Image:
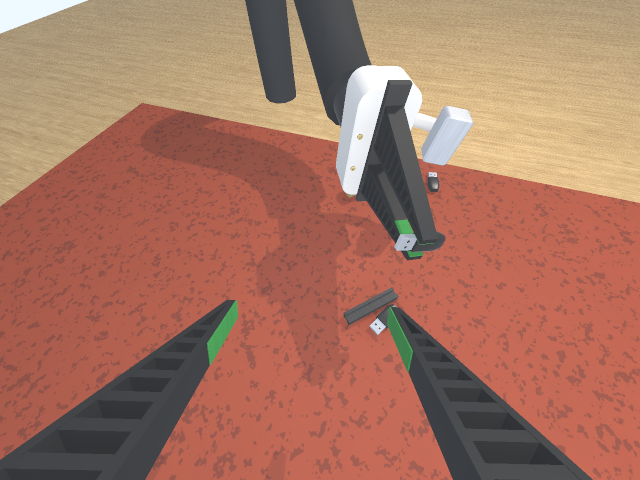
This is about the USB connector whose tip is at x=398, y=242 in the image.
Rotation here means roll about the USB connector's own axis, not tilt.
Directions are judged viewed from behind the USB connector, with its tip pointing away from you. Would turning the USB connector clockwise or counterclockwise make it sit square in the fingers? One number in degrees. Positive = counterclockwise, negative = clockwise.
15
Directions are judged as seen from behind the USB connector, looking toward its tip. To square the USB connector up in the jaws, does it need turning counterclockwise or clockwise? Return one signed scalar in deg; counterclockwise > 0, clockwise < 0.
15
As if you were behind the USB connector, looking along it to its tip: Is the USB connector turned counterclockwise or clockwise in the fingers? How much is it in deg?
clockwise, 15°
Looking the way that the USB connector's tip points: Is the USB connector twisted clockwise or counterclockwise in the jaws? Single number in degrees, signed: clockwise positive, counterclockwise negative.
15
